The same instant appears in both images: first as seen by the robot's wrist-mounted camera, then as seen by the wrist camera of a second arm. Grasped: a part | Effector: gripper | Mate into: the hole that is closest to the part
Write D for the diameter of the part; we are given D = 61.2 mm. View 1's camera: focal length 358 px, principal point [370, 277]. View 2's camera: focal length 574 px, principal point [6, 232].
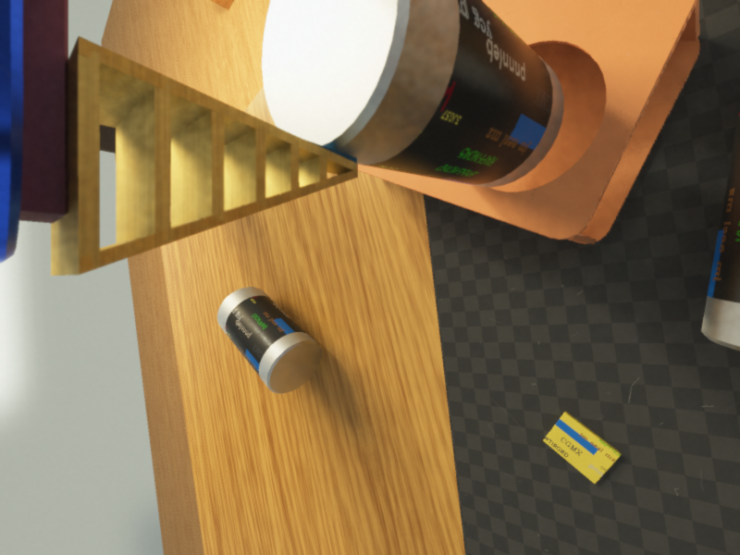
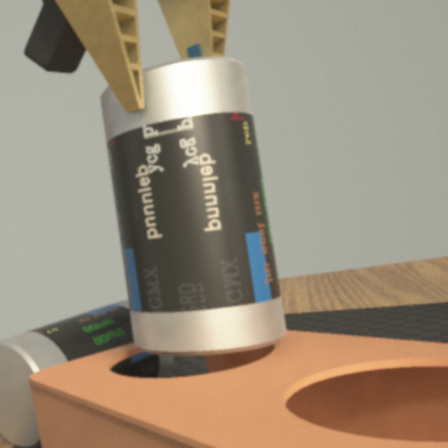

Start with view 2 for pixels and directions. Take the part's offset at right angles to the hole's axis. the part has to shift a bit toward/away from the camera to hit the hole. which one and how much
away, 3.7 mm

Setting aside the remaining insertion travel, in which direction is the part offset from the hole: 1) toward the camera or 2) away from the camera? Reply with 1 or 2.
1

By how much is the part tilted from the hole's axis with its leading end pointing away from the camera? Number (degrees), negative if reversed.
-3

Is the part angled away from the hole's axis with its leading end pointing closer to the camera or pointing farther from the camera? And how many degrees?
Closer, 3 degrees

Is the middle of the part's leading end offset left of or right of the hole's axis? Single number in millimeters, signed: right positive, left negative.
9.3

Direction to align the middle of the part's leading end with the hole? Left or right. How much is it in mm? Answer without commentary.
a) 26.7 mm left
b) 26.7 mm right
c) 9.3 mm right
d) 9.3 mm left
d

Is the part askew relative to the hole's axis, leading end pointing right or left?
Left
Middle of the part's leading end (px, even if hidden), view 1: [498, 124]
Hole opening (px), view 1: [522, 119]
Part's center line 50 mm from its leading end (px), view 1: [443, 98]
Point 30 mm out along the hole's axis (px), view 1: [496, 98]
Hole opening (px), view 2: [187, 354]
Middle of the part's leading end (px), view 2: [208, 341]
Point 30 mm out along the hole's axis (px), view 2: [174, 286]
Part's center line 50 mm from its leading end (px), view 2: [191, 225]
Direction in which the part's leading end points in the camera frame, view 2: [0.13, 0.99, -0.05]
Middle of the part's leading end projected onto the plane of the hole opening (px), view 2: [210, 353]
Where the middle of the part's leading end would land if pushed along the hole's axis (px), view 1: [502, 127]
